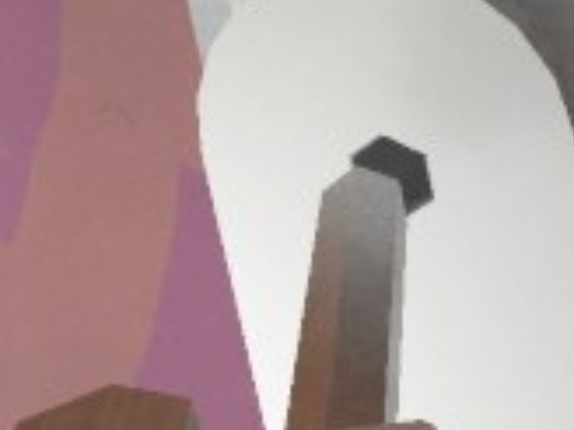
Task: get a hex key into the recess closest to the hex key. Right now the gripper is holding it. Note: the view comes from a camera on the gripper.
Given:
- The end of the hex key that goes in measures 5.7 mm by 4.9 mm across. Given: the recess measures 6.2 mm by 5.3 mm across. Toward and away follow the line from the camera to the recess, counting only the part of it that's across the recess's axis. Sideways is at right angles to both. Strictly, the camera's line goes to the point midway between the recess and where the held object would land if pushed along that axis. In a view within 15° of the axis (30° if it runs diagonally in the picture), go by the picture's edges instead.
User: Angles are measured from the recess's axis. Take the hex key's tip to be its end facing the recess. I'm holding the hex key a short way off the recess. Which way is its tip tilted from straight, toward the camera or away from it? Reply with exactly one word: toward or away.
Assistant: away
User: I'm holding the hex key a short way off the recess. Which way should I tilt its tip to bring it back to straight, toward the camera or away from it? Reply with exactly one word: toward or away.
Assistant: toward
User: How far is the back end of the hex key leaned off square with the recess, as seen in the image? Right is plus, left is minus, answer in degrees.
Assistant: 12.3°
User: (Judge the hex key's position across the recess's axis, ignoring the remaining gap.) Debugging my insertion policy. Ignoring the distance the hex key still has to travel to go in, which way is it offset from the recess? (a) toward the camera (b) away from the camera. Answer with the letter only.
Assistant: a
